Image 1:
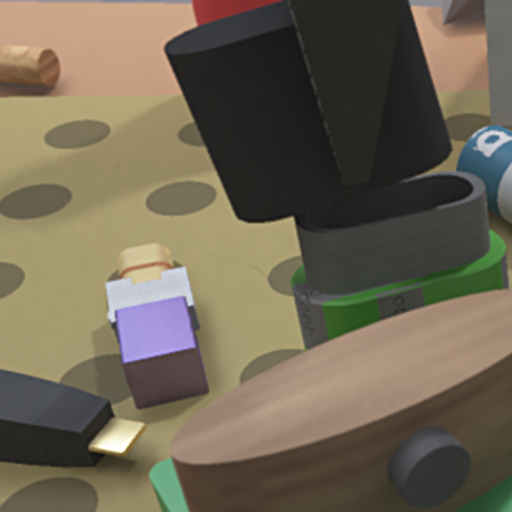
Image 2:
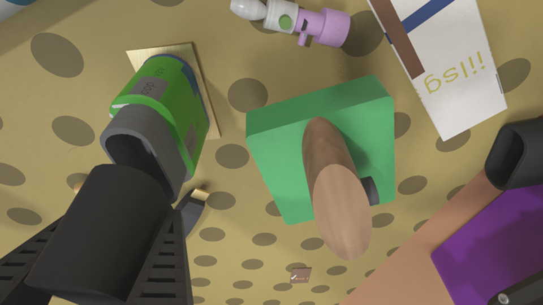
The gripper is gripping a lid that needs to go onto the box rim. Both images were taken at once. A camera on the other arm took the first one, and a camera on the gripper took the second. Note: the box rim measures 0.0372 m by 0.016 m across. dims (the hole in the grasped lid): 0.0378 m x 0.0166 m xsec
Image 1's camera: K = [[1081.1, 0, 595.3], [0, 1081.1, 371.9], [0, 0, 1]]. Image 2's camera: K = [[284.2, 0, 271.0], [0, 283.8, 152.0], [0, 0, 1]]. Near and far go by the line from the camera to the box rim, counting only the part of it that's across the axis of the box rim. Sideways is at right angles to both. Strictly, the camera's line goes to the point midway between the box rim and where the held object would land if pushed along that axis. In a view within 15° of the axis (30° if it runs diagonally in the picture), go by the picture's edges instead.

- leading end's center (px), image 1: (345, 179)
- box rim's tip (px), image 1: (391, 200)
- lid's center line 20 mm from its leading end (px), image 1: (307, 76)
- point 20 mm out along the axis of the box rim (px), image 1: (376, 100)
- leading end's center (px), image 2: (140, 199)
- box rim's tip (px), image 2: (142, 172)
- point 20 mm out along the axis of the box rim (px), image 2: (116, 223)
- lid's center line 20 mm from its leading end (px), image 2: (114, 259)
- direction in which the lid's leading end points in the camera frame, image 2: [0.10, -0.78, 0.62]
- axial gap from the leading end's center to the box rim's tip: 5.6 mm
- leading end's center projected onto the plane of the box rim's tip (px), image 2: (146, 187)
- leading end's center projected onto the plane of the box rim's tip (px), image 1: (349, 206)
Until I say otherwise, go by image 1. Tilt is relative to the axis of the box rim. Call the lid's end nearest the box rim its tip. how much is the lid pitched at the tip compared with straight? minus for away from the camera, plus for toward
+3.2°
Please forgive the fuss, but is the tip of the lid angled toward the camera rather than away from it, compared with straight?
Yes
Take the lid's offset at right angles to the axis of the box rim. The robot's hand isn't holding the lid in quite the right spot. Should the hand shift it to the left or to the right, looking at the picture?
It should shift it to the right.
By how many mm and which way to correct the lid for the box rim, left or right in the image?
7.9 mm right
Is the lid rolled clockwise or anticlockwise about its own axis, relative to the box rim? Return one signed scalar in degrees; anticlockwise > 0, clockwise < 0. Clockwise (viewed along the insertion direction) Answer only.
-8.3
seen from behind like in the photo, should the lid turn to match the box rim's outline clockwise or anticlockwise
anticlockwise
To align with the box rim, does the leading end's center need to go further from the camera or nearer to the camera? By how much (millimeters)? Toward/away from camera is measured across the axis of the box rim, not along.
0.1 mm further
